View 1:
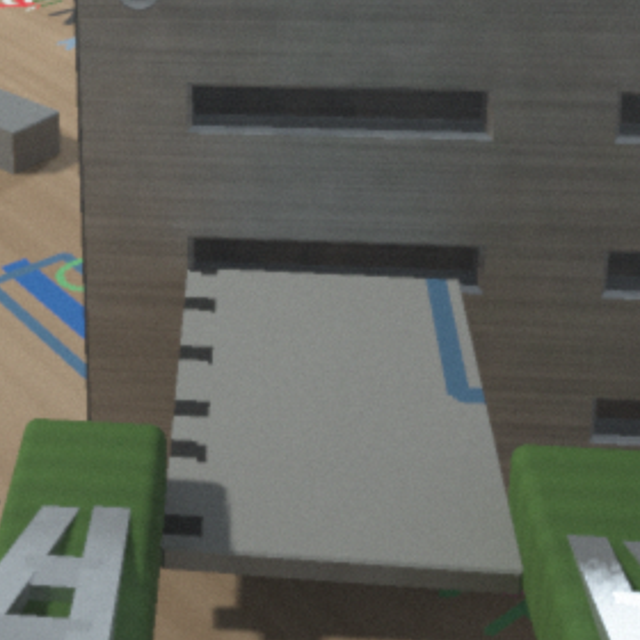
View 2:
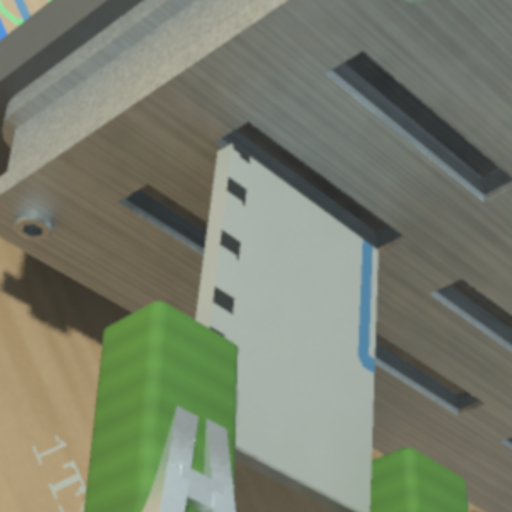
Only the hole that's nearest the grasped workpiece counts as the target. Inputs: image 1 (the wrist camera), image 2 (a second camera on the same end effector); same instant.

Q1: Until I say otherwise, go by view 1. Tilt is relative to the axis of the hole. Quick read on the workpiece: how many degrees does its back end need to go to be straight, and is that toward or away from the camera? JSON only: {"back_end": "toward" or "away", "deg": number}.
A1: {"back_end": "toward", "deg": 4.1}
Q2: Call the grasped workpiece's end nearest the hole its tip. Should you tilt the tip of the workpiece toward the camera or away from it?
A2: away
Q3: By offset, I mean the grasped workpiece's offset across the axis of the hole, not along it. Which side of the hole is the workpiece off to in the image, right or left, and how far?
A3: Left, 1 mm
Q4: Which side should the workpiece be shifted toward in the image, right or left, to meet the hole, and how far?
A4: Right, 1 mm
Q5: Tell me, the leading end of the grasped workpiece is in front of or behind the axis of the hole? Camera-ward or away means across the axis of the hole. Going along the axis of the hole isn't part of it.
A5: behind
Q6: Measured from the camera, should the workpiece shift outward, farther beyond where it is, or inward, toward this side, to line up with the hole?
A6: Inward
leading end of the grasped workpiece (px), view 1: [320, 282]
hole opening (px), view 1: [334, 264]
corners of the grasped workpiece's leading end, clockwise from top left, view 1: [188, 266], [457, 278], [455, 298], [188, 286]
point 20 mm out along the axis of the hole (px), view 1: [349, 404]
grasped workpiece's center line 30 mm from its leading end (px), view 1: [337, 548]
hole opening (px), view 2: [316, 193]
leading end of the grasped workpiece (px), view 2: [301, 201]
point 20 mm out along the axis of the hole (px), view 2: [317, 349]
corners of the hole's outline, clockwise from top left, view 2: [221, 142], [248, 125], [402, 239], [376, 252]
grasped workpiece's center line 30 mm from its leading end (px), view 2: [281, 457]
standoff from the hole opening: 1 mm
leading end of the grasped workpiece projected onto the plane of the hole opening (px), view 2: [301, 191]
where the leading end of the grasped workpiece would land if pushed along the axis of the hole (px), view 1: [320, 273]
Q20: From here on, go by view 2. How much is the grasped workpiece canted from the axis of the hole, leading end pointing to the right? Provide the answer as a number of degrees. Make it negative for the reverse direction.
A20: 3.4
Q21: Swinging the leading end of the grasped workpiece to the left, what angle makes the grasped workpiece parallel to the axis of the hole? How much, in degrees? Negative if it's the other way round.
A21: 3.4
